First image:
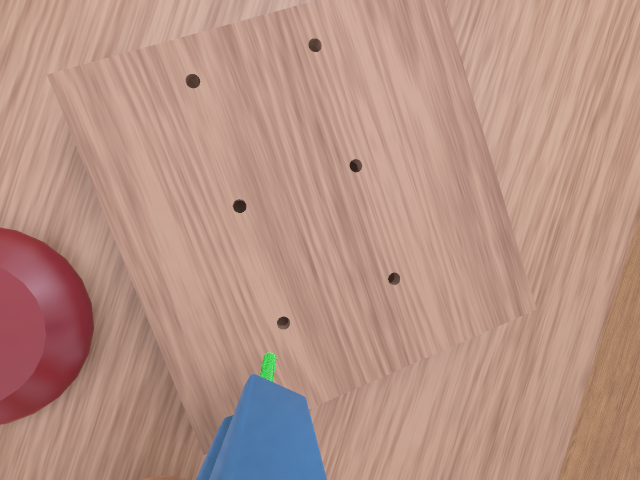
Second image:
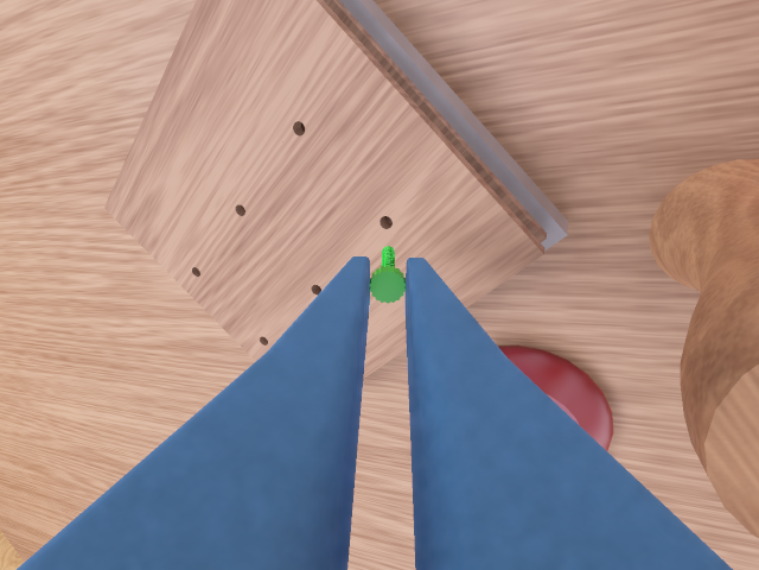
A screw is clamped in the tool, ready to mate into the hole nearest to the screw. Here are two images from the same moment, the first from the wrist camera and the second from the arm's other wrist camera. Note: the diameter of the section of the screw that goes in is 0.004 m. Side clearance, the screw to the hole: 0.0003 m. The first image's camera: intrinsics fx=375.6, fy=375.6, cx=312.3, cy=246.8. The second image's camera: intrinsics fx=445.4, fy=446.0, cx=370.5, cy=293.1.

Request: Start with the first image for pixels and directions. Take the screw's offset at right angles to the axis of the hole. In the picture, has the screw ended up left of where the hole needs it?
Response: Yes
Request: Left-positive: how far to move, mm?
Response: -6.9 mm
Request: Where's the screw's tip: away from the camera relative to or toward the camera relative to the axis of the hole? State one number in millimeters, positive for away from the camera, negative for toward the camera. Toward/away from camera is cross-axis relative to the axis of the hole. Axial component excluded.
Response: +4.1
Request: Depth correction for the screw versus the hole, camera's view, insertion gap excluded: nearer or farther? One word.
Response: nearer
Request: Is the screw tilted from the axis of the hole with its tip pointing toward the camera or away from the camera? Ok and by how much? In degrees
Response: 15° toward
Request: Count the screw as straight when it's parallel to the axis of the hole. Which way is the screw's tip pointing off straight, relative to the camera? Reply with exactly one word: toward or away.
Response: toward
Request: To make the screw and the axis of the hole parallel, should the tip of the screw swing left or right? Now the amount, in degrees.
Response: 13° left
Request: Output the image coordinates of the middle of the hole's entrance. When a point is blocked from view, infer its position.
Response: [283, 323]
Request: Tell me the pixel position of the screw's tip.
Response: [270, 357]
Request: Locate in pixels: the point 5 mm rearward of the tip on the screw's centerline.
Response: [268, 368]
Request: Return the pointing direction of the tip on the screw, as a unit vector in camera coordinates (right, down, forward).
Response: [0.00, -0.33, 0.94]
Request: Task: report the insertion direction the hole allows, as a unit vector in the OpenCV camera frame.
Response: [-0.16, -0.04, 0.99]
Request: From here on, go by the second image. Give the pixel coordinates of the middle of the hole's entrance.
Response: [386, 222]
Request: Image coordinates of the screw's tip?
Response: [388, 251]
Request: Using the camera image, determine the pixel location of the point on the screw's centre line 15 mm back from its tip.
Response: [387, 272]
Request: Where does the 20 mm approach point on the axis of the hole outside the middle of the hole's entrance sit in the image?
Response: [363, 242]
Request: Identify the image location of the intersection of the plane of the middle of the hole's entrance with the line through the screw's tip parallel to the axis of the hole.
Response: [406, 232]
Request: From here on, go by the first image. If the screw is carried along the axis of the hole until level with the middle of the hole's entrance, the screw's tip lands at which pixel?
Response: [267, 339]
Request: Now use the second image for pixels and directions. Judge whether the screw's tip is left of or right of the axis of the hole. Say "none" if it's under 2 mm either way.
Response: Right
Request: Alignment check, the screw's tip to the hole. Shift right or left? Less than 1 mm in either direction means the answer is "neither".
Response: Left
